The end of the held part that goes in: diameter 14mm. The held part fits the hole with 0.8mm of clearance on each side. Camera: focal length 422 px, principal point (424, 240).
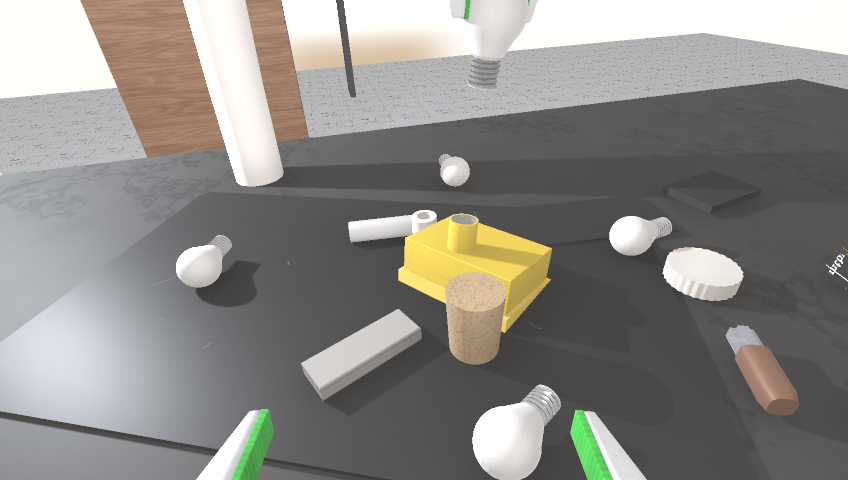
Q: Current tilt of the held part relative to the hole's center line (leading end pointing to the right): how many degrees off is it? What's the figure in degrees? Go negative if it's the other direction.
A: -4
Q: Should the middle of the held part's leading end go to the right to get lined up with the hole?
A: No
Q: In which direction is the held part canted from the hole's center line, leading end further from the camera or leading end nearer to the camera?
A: Further
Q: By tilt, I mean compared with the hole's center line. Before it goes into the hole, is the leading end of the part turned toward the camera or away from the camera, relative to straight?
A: away
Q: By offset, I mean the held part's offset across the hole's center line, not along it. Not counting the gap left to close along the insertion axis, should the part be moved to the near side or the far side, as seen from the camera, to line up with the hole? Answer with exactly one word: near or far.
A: far
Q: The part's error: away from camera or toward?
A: Toward the camera.
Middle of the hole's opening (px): (464, 219)
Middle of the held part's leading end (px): (481, 86)
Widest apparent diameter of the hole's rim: 25 px
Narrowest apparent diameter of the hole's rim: 10 px
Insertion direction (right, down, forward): [-0.05, 0.89, 0.45]
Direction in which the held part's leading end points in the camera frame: [-0.11, 0.82, 0.56]
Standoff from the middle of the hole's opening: 81 mm
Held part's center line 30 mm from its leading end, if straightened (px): (489, 14)
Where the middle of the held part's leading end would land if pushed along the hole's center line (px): (465, 240)
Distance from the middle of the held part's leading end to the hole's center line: 29 mm
